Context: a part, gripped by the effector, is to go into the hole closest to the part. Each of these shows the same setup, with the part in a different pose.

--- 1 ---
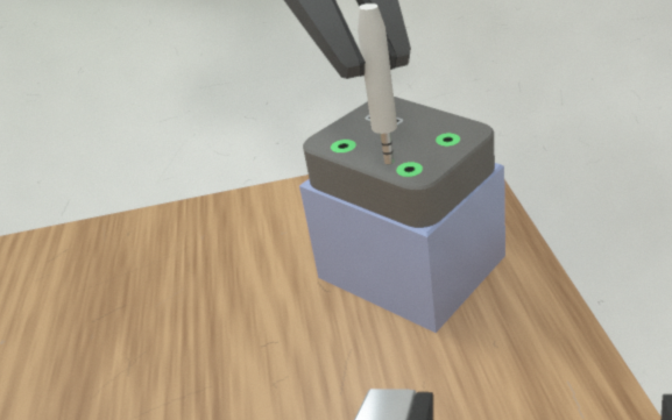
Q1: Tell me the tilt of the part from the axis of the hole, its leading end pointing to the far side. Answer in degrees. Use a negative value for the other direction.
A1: -2.2
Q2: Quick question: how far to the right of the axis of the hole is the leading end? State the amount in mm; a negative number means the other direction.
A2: -6.7
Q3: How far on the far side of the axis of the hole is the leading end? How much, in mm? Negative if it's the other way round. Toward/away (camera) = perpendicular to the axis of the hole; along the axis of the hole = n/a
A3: -0.4
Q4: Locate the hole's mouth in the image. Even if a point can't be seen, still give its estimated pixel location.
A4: [409, 169]

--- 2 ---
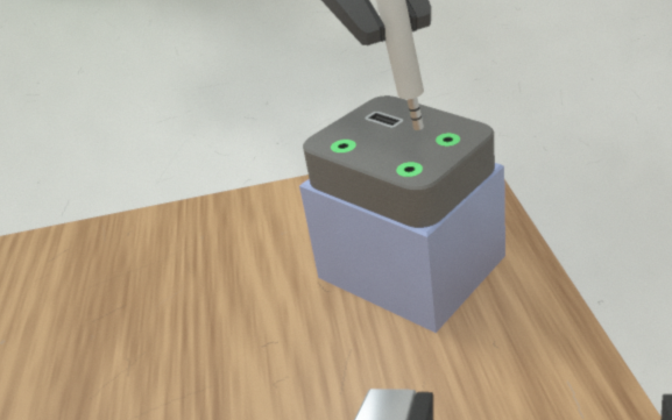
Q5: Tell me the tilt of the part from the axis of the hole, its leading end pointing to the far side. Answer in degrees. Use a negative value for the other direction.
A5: 1.8
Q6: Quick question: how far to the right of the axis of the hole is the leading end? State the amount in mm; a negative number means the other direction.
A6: 4.4
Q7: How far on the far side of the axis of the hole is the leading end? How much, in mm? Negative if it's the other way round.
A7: -3.7
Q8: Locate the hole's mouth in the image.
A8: [409, 169]

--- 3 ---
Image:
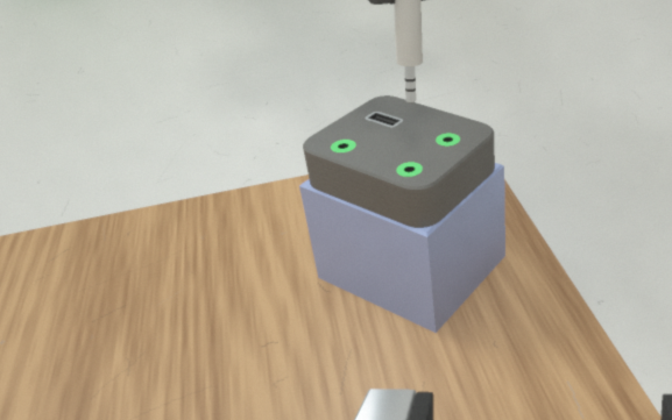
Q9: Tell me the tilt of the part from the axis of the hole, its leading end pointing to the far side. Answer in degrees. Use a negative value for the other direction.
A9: -5.6
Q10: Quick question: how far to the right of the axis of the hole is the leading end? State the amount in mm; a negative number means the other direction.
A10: 2.8
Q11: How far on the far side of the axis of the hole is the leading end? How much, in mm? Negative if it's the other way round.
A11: 3.6
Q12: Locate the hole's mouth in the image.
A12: [409, 169]

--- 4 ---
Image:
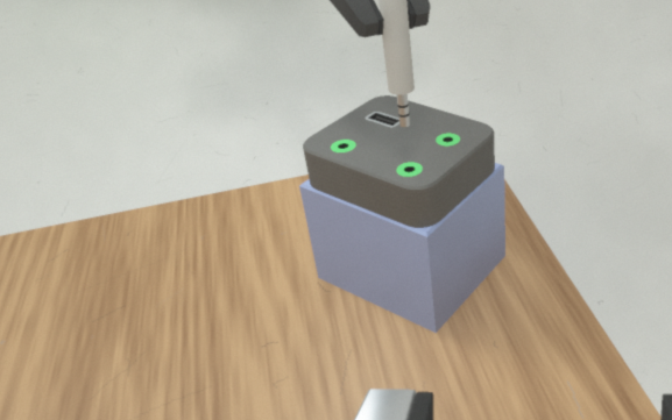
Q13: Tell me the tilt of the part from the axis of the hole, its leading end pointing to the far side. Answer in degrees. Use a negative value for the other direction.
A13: 0.0
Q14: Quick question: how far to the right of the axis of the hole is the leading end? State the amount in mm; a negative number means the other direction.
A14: 0.0
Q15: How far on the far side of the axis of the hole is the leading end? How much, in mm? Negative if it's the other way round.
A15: 0.0
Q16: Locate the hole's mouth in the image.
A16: [409, 169]

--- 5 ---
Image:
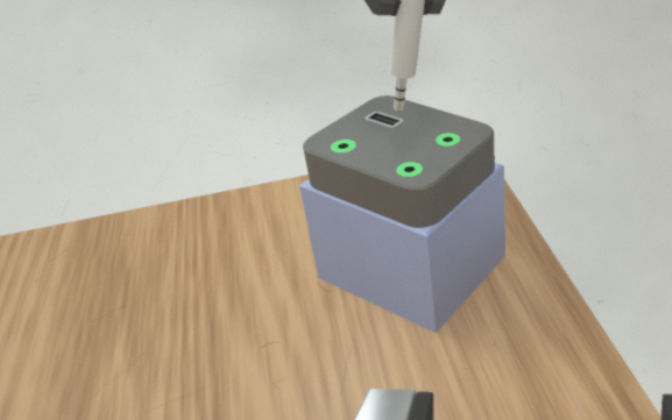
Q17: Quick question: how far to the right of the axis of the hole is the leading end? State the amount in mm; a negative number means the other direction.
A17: -1.6
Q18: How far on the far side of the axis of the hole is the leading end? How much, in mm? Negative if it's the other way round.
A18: 2.9
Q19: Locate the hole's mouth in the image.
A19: [409, 169]
